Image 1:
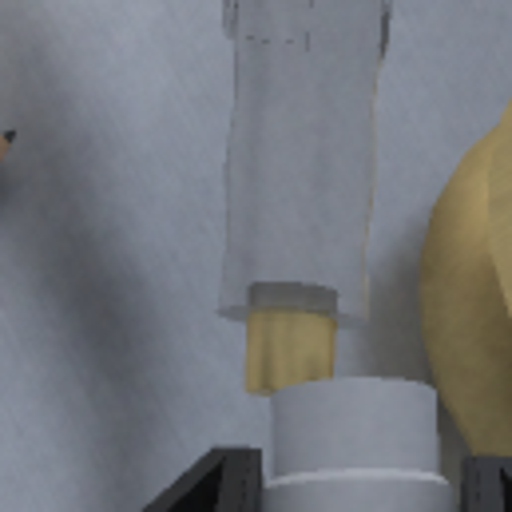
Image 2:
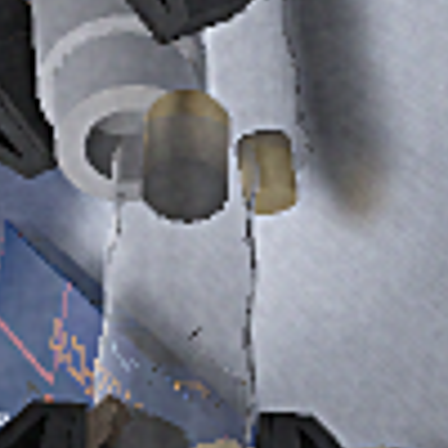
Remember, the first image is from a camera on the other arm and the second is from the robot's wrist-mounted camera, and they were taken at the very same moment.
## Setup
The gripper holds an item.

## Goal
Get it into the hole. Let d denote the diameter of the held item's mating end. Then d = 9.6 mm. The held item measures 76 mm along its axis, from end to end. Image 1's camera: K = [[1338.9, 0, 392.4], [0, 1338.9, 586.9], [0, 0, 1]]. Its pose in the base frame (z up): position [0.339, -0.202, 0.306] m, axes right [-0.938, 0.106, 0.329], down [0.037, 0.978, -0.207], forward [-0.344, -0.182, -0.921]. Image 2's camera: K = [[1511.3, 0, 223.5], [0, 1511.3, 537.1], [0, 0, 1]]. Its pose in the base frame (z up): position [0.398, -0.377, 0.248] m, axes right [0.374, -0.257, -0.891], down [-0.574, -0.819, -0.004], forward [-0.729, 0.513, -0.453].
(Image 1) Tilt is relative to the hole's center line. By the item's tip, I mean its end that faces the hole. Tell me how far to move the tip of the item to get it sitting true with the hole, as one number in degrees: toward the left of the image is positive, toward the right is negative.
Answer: -5°
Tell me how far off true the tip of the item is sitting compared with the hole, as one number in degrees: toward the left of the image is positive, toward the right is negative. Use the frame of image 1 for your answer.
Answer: 5°
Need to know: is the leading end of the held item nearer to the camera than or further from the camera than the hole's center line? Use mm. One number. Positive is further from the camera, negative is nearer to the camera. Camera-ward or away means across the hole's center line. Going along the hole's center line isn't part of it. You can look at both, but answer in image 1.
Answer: 2.7
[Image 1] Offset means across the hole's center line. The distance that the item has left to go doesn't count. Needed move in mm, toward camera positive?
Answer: 2.7 mm
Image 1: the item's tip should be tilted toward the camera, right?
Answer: yes
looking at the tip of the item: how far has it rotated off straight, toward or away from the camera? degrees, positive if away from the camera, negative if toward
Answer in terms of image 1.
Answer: +6°
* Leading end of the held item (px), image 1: [287, 395]
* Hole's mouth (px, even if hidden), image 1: [353, 395]
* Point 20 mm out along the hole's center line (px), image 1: [348, 209]
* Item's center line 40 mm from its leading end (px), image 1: [309, 16]
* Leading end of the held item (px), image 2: [188, 121]
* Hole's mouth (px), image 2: [131, 146]
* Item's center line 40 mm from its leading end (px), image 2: [174, 396]
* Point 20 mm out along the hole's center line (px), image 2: [146, 272]
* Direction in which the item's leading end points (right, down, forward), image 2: [0.02, -0.83, 0.56]
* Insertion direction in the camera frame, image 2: [-0.12, -0.83, 0.55]
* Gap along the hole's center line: 0.8 mm
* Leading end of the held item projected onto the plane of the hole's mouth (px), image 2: [187, 116]
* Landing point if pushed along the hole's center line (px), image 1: [287, 402]
